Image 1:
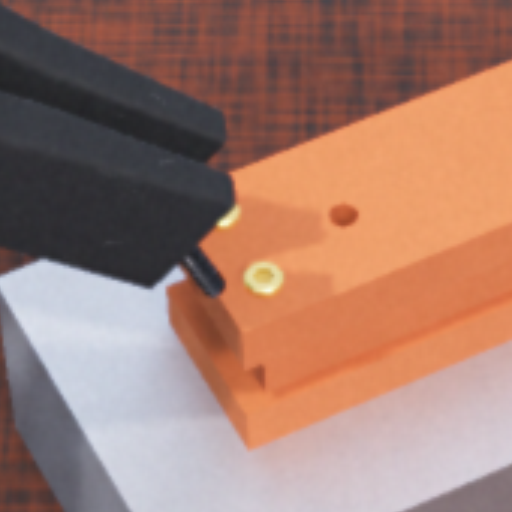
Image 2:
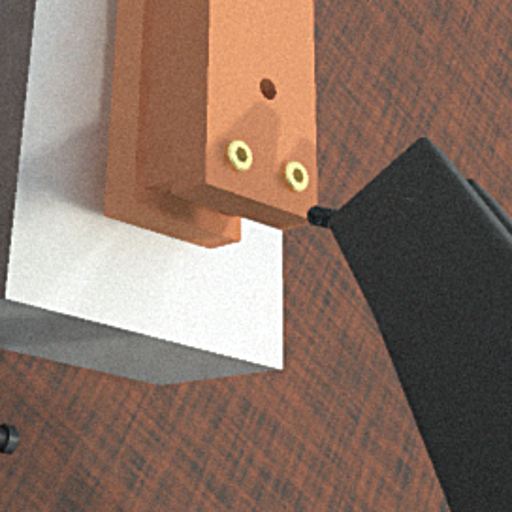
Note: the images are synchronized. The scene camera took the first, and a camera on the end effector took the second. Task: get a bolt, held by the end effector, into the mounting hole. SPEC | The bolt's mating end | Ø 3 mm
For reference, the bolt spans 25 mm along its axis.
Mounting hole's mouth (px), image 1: (343, 215)
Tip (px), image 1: (215, 287)
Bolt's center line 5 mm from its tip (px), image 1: (198, 264)
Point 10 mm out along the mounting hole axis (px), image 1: (343, 160)
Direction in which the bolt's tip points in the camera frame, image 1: [0.36, 0.47, 0.81]
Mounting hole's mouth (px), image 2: (268, 88)
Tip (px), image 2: (314, 215)
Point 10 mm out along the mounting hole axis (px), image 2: (317, 69)
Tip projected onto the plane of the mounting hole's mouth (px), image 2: (295, 220)
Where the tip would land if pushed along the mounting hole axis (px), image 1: (216, 307)
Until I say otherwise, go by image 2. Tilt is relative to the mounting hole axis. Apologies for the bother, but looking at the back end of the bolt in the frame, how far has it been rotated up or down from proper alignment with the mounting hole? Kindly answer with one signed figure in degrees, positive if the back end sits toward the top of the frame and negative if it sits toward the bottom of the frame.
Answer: -15°
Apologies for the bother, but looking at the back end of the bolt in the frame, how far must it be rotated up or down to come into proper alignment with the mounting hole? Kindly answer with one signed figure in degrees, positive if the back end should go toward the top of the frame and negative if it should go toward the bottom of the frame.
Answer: +15°
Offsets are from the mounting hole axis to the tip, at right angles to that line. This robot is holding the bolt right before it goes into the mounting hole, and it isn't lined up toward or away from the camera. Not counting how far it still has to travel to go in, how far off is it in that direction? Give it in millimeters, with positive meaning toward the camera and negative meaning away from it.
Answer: +4.6 mm
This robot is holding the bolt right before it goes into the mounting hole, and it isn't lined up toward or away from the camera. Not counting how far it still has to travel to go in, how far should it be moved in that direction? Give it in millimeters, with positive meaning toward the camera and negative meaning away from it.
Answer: -4.6 mm
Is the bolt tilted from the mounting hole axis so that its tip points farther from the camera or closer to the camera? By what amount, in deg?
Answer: Unclear from this view: somewhere between 9° closer and 20° farther. A closer look or another angle would help.
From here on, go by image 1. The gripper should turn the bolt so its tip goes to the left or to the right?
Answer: So the tip goes to the left.
